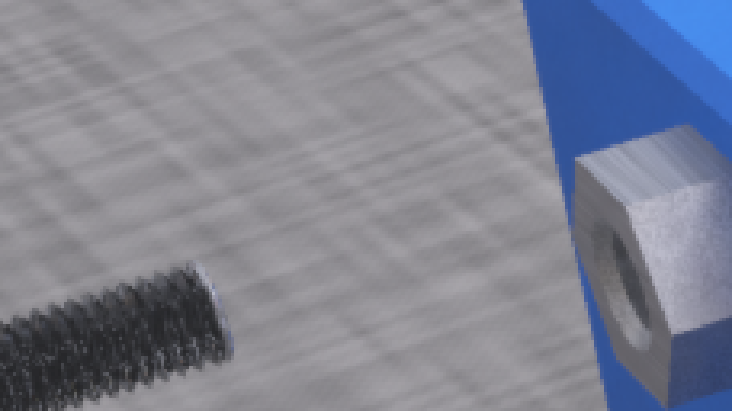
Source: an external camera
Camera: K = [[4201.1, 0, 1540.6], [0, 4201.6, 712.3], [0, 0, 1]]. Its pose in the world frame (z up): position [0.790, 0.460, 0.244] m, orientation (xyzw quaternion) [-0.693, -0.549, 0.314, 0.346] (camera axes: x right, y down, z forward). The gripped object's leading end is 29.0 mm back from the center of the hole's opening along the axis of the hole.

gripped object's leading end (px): (214, 310)
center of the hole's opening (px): (621, 284)
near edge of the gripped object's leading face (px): (223, 306)
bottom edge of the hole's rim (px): (639, 336)
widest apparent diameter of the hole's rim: 109 px
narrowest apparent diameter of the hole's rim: 28 px
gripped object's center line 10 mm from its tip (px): (78, 352)
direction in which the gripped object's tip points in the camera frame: [0.84, -0.34, 0.42]
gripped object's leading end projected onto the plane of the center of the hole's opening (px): (588, 194)

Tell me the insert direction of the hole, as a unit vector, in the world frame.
[-0.36, 0.93, 0.00]

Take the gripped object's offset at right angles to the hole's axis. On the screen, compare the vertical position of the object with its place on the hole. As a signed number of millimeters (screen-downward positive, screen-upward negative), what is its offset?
-7.1 mm

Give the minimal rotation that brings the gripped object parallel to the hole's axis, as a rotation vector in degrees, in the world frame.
[0, 0, 0]

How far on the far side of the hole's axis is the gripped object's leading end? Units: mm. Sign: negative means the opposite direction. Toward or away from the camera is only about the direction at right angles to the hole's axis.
+0.3
